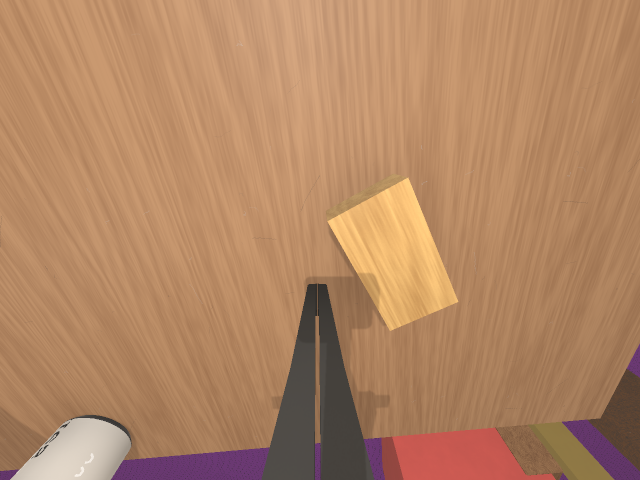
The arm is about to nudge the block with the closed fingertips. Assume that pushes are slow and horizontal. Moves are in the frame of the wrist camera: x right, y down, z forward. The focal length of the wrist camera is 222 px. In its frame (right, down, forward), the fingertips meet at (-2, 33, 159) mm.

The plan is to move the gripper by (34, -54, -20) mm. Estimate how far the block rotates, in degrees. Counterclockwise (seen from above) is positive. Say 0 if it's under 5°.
-36

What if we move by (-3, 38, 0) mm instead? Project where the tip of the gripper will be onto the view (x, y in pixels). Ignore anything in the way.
(313, 339)

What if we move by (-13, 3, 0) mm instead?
(298, 290)

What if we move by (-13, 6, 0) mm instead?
(298, 295)
